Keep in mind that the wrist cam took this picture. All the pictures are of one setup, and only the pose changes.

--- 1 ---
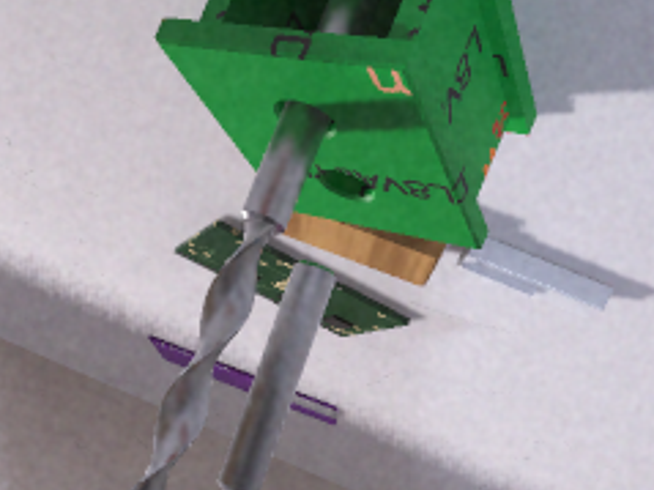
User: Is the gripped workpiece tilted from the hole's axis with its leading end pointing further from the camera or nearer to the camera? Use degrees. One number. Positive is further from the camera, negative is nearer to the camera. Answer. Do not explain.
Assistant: -4

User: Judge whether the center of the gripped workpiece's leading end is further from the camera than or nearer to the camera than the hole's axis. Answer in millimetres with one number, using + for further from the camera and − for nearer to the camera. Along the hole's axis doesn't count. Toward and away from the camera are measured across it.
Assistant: -3.6

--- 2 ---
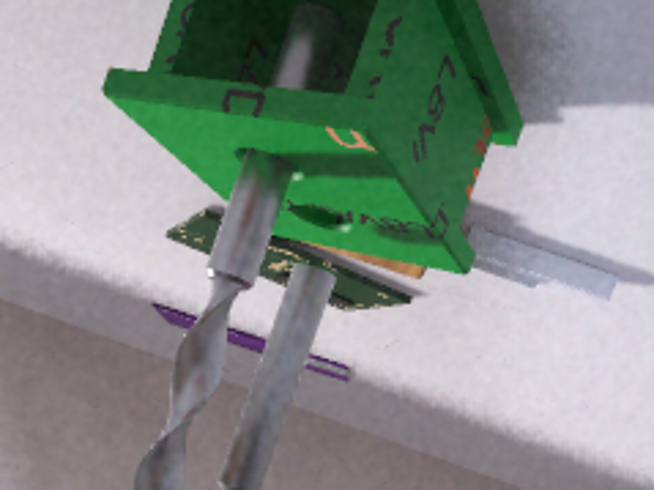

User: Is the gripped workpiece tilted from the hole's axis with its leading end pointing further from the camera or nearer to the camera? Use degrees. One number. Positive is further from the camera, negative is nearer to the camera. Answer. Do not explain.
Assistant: 0

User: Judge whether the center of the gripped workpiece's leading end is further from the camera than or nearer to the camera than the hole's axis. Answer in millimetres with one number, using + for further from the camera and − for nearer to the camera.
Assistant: 3.1

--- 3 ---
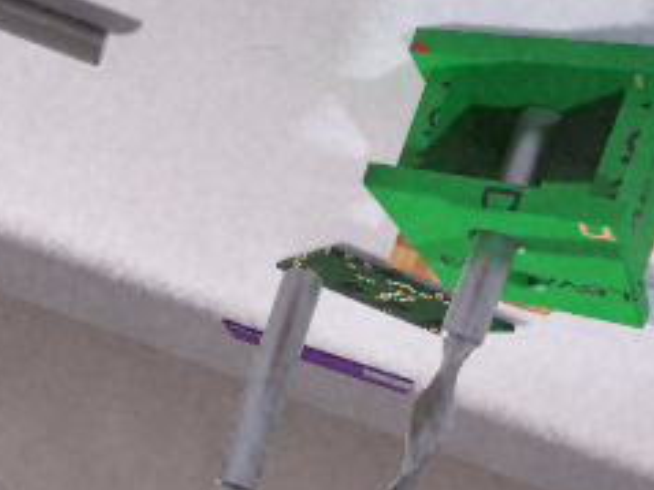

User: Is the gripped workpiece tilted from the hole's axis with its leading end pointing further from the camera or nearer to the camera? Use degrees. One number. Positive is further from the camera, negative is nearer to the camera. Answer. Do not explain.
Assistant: 7

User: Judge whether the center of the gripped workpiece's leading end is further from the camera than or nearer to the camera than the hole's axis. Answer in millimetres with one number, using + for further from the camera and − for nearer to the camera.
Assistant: -12.9

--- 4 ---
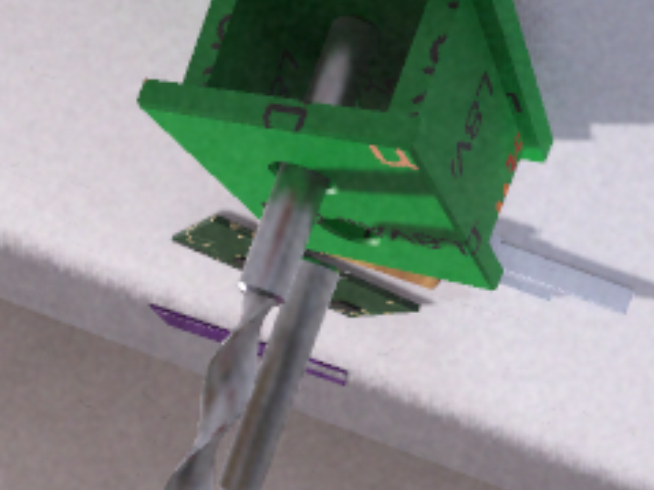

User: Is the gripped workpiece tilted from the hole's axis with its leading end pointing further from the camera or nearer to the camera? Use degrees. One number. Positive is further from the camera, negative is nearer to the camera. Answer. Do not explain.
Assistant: -5

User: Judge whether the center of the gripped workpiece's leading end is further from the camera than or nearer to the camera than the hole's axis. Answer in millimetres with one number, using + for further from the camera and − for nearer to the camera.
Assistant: -0.3

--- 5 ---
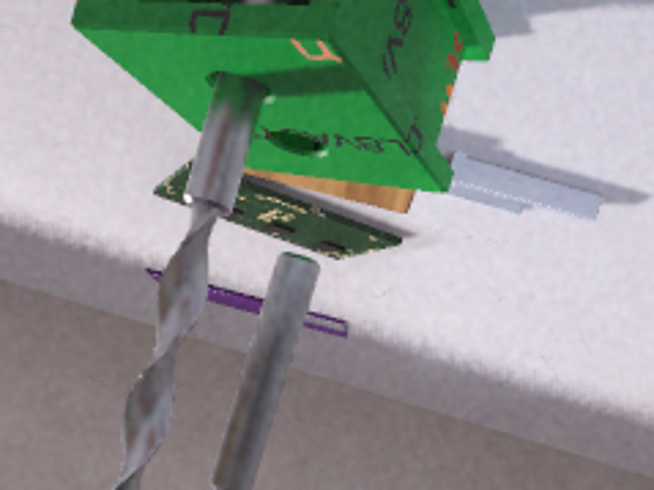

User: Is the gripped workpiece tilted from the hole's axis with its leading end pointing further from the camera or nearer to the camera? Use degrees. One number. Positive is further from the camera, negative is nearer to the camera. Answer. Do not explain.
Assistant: -2

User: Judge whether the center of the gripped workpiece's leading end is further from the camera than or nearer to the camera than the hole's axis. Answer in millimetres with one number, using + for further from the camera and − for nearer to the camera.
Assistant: -2.0
